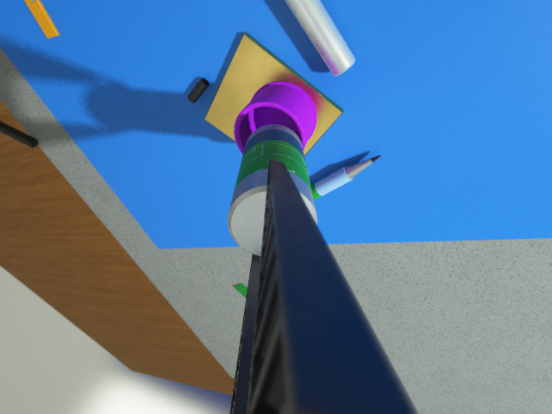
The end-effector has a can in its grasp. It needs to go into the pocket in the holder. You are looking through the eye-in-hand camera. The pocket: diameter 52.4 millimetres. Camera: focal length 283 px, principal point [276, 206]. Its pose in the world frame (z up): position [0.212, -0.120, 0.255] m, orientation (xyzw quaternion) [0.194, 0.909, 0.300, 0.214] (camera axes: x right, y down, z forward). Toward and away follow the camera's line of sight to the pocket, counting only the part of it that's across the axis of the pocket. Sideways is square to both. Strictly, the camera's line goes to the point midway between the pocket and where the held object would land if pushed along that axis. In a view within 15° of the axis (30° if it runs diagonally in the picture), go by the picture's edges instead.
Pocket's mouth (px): [268, 139]
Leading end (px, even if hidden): [273, 151]
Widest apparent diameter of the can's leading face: 52 px
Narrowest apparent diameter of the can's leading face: 49 px
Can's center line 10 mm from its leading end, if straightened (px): [269, 158]
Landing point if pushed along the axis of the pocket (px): [279, 141]
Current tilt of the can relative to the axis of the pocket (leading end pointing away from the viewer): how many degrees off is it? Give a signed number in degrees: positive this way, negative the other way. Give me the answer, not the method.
14.6
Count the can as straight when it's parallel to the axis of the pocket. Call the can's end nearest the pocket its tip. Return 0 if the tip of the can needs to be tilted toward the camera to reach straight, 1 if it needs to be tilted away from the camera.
0
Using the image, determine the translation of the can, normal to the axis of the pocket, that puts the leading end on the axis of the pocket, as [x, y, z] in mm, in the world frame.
[7.9, -5.6, 0.0]
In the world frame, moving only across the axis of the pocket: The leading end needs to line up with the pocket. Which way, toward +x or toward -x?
+x
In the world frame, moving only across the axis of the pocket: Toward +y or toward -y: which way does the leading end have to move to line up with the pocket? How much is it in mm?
-y, 5.6 mm
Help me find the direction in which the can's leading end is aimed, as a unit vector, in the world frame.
[0.30, -0.02, -0.95]
